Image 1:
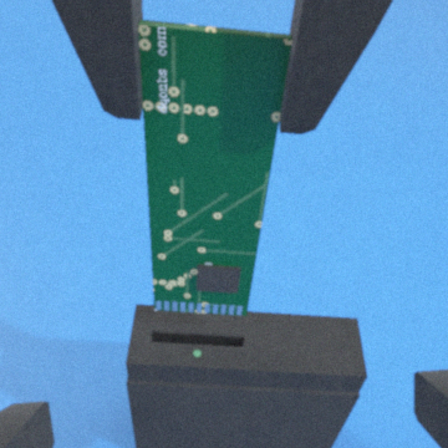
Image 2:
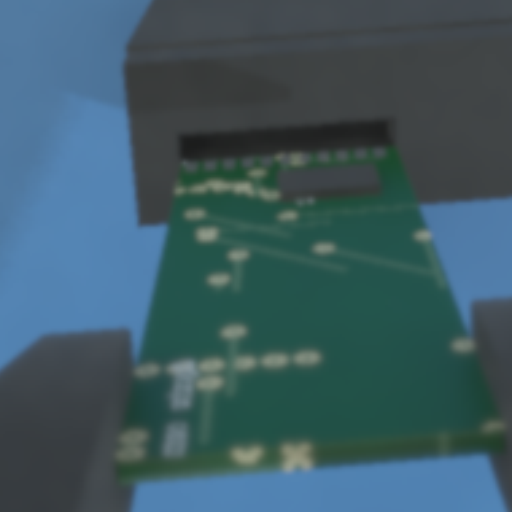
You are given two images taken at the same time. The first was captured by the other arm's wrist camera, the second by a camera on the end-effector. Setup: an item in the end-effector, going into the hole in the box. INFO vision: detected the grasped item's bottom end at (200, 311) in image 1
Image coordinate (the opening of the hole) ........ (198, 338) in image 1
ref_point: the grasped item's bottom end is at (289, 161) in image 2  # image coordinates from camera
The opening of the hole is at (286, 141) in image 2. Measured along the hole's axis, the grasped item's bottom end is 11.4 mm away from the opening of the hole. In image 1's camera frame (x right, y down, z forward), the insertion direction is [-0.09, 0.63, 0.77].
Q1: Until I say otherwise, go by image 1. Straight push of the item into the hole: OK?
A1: Yes. It's lined up and straight, so guide it straight in.
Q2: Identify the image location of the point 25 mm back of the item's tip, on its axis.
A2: (204, 239)
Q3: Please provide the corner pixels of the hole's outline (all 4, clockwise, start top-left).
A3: (152, 331), (244, 336), (244, 346), (151, 341)
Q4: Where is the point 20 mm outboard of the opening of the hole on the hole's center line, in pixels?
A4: (200, 290)
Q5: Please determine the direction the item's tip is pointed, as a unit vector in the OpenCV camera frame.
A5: [-0.09, 0.63, 0.77]
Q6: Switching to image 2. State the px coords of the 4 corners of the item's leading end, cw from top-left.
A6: (181, 162), (396, 146), (397, 160), (183, 177)
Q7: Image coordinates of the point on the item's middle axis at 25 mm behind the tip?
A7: (294, 231)
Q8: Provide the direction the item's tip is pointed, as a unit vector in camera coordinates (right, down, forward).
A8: [-0.04, -0.20, 0.98]
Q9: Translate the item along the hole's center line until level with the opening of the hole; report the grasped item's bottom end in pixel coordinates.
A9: (287, 136)
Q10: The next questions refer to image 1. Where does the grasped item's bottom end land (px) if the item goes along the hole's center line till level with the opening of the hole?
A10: (199, 337)
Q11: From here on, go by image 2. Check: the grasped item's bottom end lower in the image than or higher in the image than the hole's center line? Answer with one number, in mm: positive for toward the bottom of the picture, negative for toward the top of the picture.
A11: -0.6
